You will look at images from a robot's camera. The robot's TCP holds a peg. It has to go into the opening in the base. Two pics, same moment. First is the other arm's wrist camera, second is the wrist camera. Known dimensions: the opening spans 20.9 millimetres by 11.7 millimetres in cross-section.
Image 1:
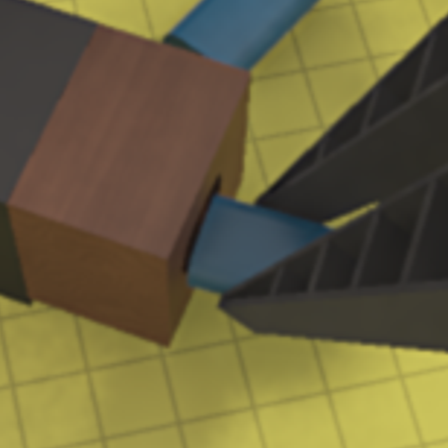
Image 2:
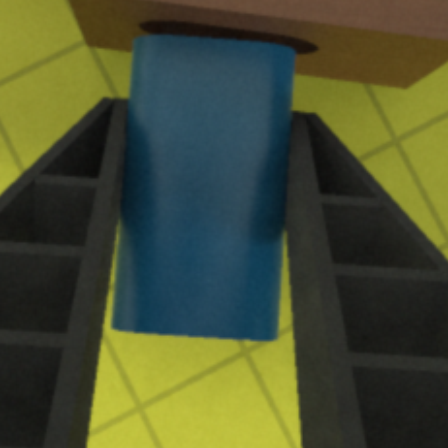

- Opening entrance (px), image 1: (202, 224)
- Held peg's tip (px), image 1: (202, 240)
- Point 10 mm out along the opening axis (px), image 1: (251, 241)
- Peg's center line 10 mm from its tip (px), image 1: (252, 254)
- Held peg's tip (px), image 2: (214, 46)
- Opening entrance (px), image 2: (228, 38)
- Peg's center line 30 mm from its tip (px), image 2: (196, 305)
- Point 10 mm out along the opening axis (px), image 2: (217, 123)
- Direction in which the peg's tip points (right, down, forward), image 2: [0.07, -0.99, 0.13]
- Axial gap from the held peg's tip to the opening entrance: 0.7 mm
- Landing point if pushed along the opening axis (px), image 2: (215, 41)
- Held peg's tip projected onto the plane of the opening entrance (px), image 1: (199, 239)
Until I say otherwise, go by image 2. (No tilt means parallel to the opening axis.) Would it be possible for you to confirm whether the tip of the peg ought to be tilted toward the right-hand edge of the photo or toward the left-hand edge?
It ought to be tilted toward the right-hand edge.
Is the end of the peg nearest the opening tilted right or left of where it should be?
left
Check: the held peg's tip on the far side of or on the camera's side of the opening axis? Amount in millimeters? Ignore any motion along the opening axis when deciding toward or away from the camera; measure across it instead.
Far side, 2.8 mm
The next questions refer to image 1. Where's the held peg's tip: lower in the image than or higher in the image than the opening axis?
Lower
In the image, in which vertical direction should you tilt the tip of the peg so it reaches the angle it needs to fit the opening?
Up
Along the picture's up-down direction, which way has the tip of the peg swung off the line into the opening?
Downward
